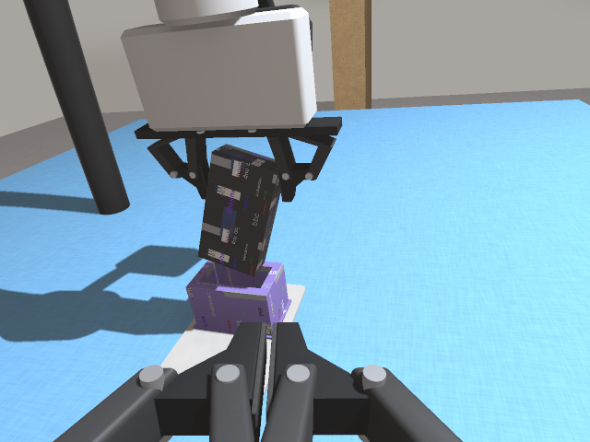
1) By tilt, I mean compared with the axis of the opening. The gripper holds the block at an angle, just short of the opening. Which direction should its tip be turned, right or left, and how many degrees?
Right, 18 degrees
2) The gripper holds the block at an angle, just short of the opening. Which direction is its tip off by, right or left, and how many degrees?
Left, 18 degrees
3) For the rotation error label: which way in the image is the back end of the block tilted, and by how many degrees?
Right, 18°
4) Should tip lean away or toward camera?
toward
